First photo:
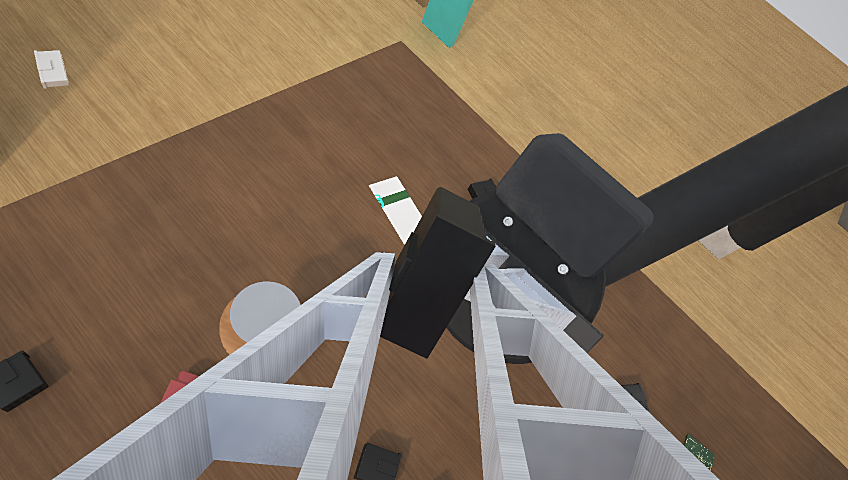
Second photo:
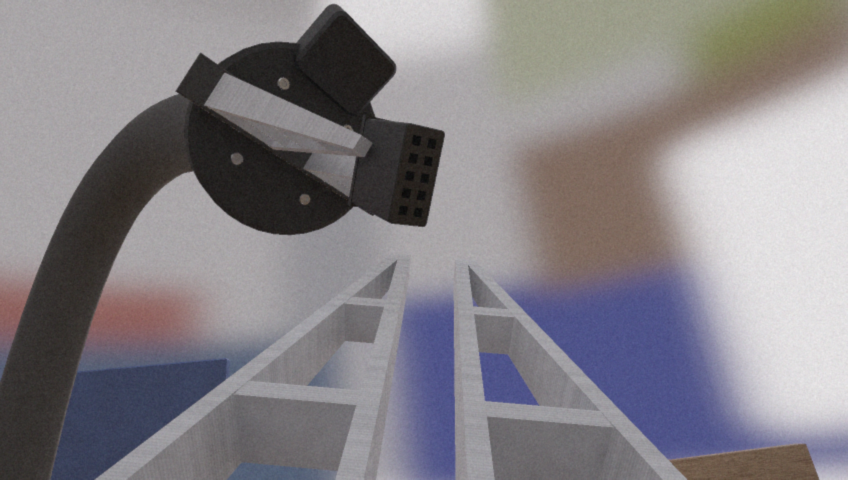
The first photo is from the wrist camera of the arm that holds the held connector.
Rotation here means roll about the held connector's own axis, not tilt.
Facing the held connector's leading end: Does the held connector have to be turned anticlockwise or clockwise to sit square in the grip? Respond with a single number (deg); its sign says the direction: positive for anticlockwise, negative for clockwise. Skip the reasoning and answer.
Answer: -24
